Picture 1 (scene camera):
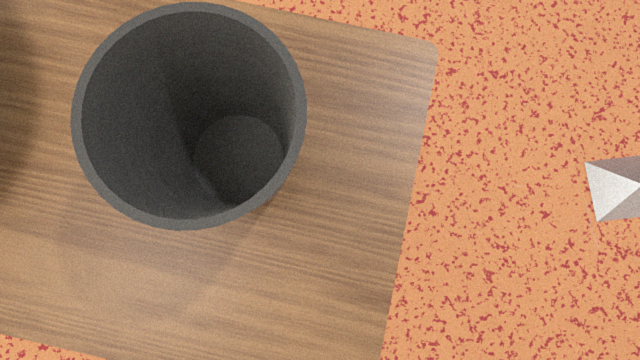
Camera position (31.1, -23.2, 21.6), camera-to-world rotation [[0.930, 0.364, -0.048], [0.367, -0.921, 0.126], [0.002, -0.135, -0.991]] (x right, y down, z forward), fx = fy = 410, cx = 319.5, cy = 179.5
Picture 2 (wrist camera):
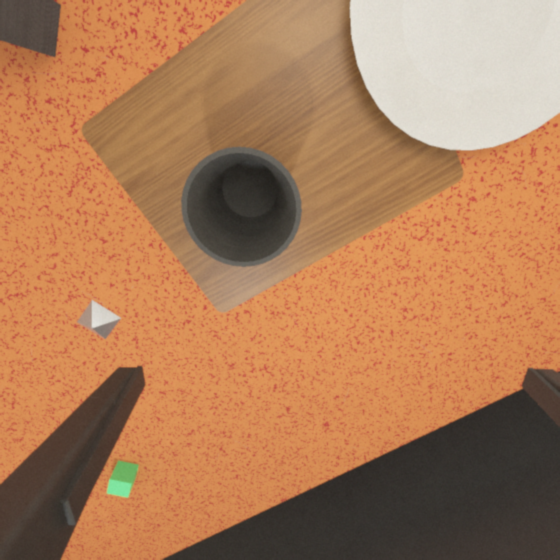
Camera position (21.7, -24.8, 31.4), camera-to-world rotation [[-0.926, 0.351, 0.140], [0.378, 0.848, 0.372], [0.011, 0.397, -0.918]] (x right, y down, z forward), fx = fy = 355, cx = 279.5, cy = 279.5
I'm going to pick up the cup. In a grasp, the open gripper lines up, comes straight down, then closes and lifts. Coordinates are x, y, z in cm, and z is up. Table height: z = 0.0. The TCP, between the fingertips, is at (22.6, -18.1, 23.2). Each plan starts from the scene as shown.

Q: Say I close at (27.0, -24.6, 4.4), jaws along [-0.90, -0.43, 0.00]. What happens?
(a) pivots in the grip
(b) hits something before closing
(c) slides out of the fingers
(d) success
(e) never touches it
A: c

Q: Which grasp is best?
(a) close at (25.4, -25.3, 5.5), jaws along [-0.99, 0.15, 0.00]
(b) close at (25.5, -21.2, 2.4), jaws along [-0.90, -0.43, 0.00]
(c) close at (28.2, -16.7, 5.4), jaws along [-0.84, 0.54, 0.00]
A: (b)
